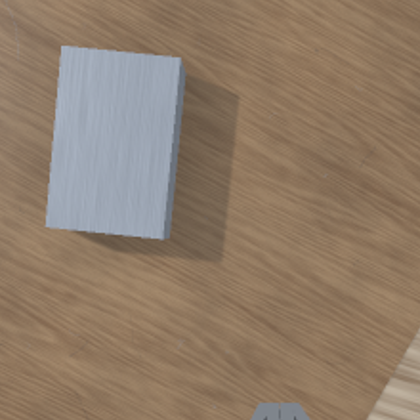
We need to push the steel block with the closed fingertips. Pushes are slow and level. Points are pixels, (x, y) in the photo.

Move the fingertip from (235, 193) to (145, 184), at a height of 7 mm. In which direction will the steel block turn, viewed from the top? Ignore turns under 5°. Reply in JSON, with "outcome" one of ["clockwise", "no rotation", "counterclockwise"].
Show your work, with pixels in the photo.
In the photo, it goes mostly left.
The center of mass is at (118, 147).
The push's line passes below the center of mass.
Pushing left, below the center of mass, turns it clockwise.
Answer: {"outcome": "clockwise"}
